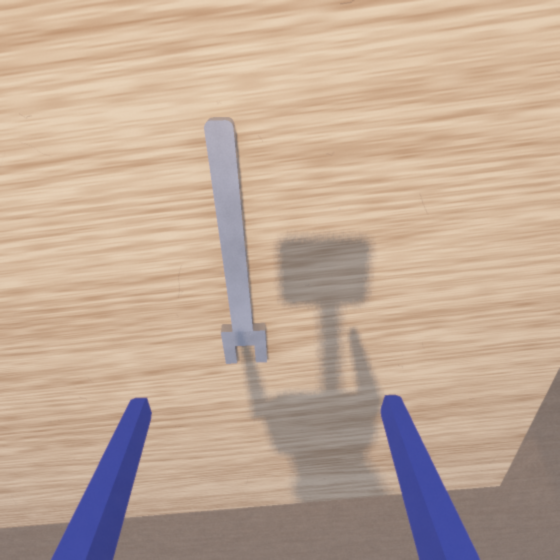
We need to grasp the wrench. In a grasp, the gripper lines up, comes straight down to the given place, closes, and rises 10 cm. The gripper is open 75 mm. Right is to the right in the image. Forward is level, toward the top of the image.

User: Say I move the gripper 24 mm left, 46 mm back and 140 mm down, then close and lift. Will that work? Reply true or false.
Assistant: true

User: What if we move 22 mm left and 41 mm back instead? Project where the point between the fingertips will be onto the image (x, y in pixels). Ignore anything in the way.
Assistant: [212, 470]

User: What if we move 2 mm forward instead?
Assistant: [268, 400]

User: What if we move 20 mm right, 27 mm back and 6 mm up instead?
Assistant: [324, 465]

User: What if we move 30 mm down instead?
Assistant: [267, 338]
